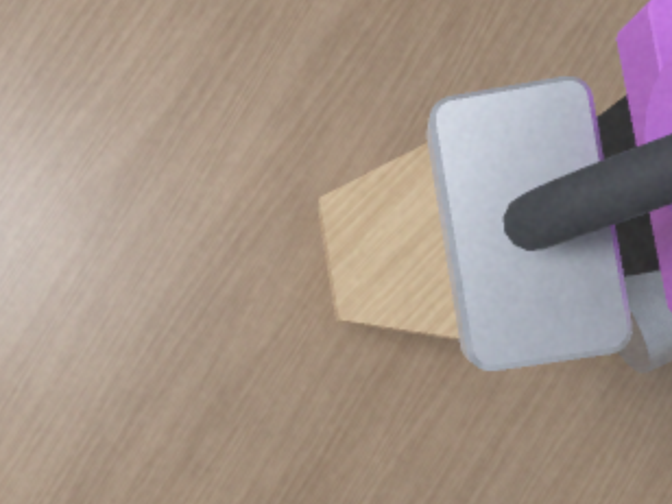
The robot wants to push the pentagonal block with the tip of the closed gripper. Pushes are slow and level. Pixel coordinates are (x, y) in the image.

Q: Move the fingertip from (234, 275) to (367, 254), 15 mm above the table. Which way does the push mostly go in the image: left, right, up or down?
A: right

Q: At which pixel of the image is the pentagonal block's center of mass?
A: (408, 249)

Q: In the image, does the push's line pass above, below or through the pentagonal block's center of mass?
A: Through it

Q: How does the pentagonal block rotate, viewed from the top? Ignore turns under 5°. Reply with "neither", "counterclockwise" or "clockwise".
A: neither
